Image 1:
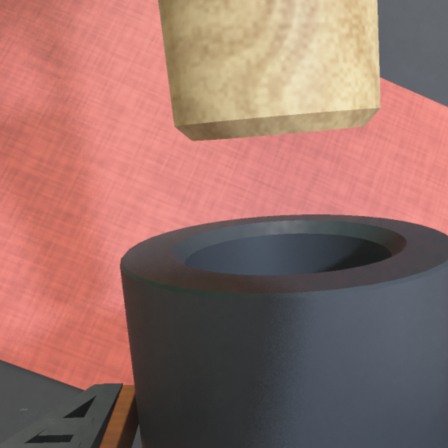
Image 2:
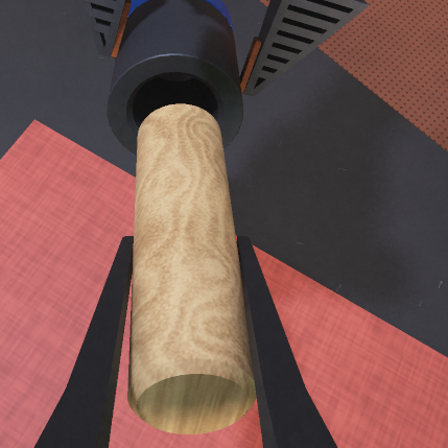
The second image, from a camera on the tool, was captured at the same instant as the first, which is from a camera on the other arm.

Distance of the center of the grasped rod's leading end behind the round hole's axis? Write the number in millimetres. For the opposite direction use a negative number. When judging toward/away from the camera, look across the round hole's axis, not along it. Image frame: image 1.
-3
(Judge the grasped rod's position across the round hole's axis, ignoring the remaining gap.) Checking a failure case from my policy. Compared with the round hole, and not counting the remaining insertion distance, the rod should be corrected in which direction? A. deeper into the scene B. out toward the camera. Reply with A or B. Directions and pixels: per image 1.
A
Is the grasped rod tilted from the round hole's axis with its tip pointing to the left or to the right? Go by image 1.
right
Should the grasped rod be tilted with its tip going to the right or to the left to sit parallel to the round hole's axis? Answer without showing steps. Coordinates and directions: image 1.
left
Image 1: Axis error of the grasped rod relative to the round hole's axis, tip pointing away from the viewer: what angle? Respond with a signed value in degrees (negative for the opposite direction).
+1
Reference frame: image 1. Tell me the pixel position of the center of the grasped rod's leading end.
(277, 132)
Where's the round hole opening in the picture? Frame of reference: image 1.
(286, 241)
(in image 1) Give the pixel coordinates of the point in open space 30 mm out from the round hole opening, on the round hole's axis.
(277, 24)
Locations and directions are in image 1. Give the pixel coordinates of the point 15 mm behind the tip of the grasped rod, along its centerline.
(268, 12)
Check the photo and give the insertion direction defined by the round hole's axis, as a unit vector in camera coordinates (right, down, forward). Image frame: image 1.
[0.05, 0.97, 0.22]
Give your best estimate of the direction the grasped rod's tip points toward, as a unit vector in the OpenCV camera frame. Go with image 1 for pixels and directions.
[0.09, 0.97, 0.23]
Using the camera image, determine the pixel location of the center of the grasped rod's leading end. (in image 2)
(179, 134)
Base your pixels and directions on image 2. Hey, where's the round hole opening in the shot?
(175, 114)
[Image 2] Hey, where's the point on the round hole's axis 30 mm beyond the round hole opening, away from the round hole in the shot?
(173, 169)
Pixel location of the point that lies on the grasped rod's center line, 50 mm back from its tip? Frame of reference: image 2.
(185, 249)
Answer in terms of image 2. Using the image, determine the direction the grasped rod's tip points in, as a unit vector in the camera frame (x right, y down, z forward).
[-0.04, -0.60, 0.80]
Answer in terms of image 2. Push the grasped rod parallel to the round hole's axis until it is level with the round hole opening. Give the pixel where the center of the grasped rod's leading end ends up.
(179, 107)
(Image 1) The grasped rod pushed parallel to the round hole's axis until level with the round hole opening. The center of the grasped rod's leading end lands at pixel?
(282, 246)
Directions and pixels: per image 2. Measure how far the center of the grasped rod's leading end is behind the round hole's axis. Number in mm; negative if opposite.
-3
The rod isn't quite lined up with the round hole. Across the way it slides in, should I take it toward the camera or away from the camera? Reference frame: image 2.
away
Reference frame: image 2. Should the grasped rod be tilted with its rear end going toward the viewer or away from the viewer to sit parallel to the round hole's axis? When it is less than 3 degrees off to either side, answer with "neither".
neither
